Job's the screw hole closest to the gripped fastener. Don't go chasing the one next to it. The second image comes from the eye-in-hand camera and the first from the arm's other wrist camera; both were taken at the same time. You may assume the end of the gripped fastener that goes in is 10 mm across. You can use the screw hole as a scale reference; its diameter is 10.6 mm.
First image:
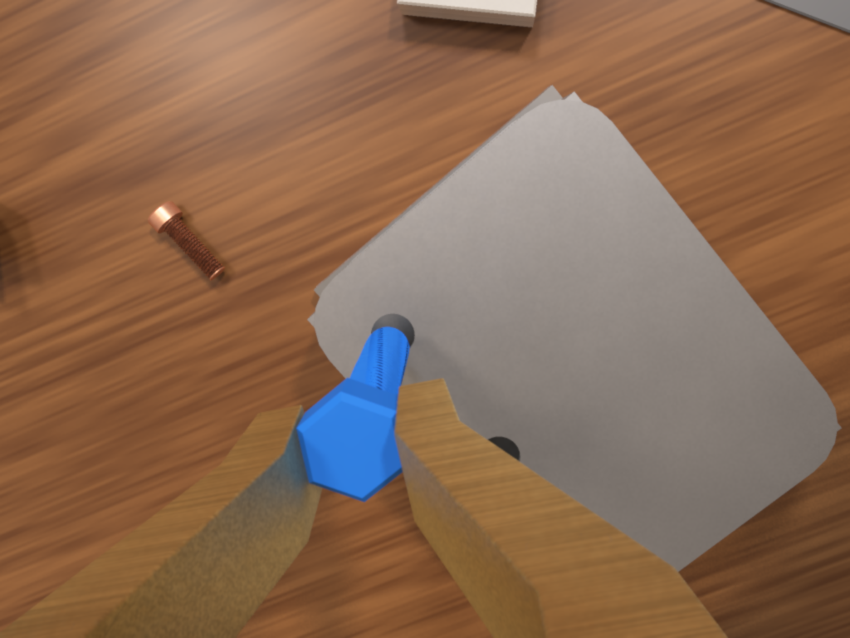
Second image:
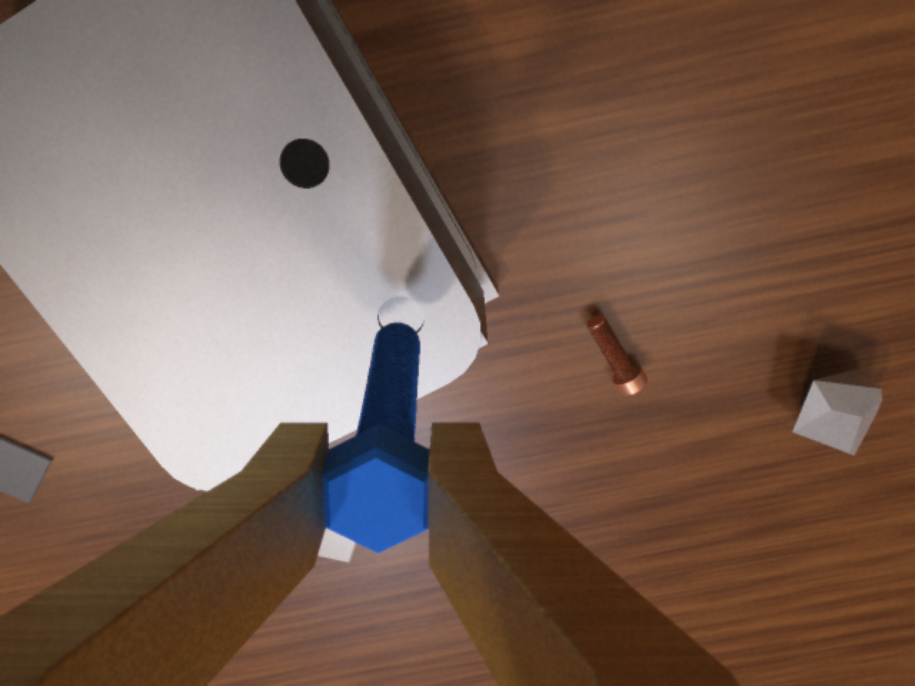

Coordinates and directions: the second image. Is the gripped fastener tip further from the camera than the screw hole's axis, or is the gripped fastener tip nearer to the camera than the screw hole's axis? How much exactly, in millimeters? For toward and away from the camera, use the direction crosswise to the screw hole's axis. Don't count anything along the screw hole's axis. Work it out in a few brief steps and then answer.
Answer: The second image: tip at [397, 342], screw hole at [400, 318]
The first image: tip at [387, 347], screw hole at [392, 335]
Let g be the gap along the axis, d the offset away from the second image's camera, and s the offset to the right in the second image
s ≈ 0.1 mm
In the second image it looks 5.3 mm out along the axis: 0.38 g + 0.93 d = 5.3
In the first image it looks 3.0 mm out along the axis: 0.22 g - 0.91 d + 0.34 s = 3.0
Solving: g = 13.8 mm, d = 0.1 mm
Final answer: 0.1 mm further

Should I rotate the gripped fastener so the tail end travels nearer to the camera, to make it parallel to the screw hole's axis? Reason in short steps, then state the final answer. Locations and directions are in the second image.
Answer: If it were straight, the gripped fastener would be seen about 24° from end-on
It's seen about 22° from end-on
Its tail end leans 24 - 22 = 2° nearer to the camera, so its tip points further from the camera
Final answer: No

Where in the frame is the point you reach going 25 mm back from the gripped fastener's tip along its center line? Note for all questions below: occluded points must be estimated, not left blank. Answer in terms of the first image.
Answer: [376, 378]

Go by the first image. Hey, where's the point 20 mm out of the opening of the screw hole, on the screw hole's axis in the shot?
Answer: [386, 354]

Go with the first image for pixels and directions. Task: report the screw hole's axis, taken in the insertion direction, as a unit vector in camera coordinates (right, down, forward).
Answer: [0.02, -0.18, 0.98]

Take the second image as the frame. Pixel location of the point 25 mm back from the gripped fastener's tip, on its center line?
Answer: [391, 393]

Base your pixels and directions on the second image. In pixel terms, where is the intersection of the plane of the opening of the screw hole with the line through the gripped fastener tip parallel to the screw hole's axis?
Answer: [401, 318]

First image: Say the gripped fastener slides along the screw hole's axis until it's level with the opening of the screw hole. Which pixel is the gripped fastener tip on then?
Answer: [392, 334]

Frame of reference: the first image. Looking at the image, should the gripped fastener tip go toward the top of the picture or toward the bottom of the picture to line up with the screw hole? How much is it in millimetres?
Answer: 0.1 mm down
